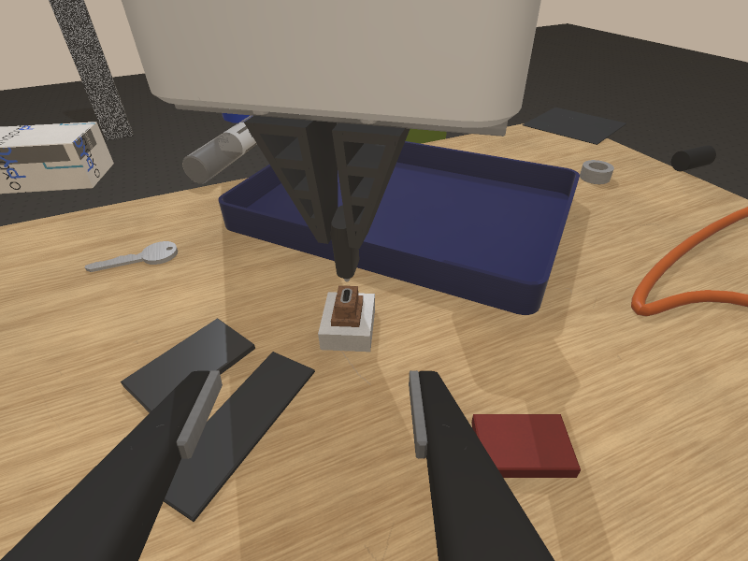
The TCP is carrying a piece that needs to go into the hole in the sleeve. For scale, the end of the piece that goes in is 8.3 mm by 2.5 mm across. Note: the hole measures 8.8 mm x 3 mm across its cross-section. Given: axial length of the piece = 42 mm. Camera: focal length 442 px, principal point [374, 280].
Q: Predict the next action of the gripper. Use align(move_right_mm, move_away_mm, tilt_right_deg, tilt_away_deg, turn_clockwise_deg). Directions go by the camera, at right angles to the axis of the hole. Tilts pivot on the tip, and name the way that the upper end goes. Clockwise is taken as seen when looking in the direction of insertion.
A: align(-1.9, -0.2, 1, 20, -12)

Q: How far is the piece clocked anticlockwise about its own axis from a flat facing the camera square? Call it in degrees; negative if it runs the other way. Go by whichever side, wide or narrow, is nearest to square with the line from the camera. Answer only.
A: -23
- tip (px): [348, 274]
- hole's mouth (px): [346, 295]
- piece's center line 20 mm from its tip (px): [346, 249]
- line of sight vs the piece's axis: 32°
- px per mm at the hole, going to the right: 2.1
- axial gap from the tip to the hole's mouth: 12.4 mm
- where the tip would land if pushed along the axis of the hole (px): [350, 294]
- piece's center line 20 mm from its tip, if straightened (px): [346, 238]
